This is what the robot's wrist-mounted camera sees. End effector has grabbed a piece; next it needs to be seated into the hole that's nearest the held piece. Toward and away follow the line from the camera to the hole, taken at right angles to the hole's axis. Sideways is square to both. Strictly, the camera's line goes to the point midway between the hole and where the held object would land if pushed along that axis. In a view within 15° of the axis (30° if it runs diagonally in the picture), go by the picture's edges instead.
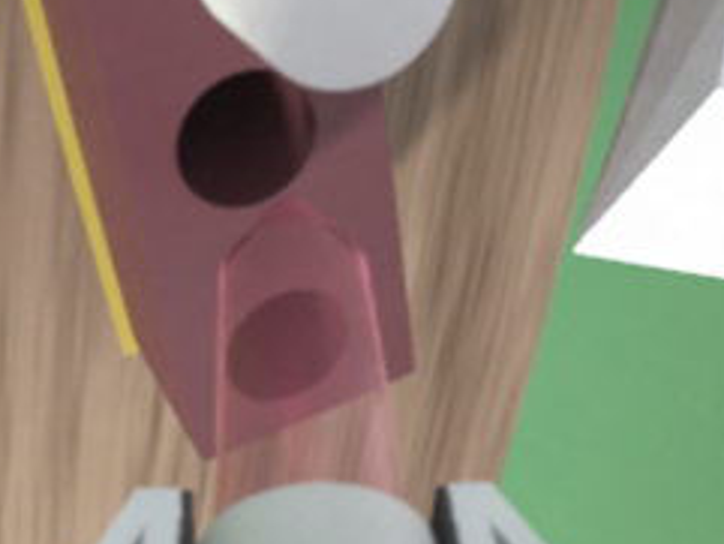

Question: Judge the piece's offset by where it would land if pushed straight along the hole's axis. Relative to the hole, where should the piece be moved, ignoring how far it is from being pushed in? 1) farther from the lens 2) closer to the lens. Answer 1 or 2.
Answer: 2
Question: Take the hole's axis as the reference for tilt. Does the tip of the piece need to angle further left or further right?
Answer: Further left
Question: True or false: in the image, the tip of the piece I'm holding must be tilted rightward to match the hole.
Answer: False
